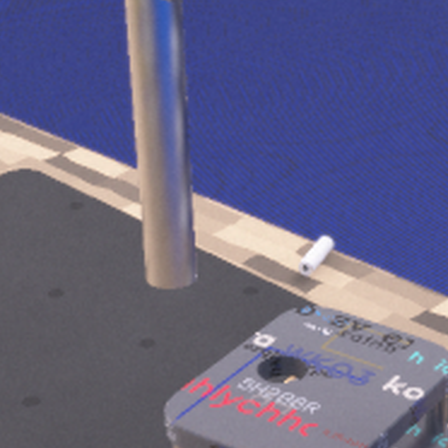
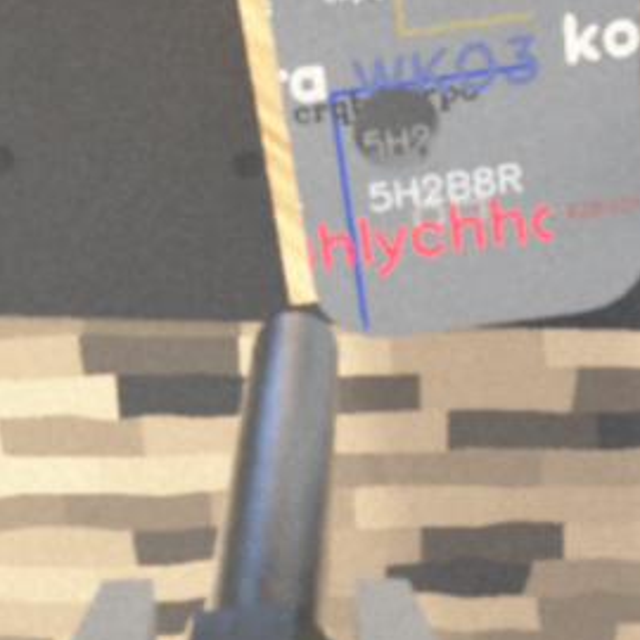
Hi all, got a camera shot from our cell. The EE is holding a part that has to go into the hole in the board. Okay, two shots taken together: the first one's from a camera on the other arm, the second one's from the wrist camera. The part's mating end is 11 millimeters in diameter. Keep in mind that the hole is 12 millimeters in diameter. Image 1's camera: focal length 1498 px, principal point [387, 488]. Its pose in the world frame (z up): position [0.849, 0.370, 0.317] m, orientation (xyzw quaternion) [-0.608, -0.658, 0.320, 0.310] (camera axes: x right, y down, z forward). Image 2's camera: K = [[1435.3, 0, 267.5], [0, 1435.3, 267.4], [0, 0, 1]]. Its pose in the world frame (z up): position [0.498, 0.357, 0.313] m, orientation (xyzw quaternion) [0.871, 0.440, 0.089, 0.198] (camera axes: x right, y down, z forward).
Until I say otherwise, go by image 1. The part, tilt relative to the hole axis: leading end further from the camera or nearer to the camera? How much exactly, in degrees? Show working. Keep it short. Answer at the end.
If it were straight, the part would be seen about 61° from end-on
It's seen about 65° from end-on
Its back end leans 65 - 61 = 4° further from the camera, so its leading end points nearer to the camera
Answer: 4° nearer
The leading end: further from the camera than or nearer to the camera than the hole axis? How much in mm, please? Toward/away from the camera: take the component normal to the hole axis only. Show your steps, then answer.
Image 1: leading end at [171, 277], hole at [282, 369]
Image 2: leading end at [295, 352], hole at [397, 129]
Let g be the gap along the axis, d the offset away from image 1's camera, and s the offset to the right in image 1
s ≈ -23.7 mm
In image 1 it looks 20.3 mm out along the axis: 0.84 g + 0.54 d + 0.02 s = 20.3
In image 2 it looks 24.8 mm out along the axis: 0.34 g - 0.77 d - 0.54 s = 24.8
Solving: g = 27.1 mm, d = -3.6 mm
Answer: 3.6 mm nearer
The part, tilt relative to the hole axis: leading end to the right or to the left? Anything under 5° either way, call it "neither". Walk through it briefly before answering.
Leading end at [171, 277]
50 mm back along its center line: [156, 47]
If it were straight, that would be at [154, 53]
The difference has a component of 2.3 px to the right
At about 5.11 px/mm, that's 2.3 / 5.11 = 0.5 mm
Its back end leans asin(0.5 / 50) = 1° that way, so its leading end points to the left
Answer: neither
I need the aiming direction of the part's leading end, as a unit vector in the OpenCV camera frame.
[-0.02, 0.84, 0.55]
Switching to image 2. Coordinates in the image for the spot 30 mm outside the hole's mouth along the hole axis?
[412, 215]
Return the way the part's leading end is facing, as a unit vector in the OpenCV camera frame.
[0.06, -0.37, 0.93]
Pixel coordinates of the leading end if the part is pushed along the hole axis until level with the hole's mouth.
[296, 261]
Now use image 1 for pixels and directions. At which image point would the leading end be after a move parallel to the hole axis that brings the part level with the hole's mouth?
[179, 382]
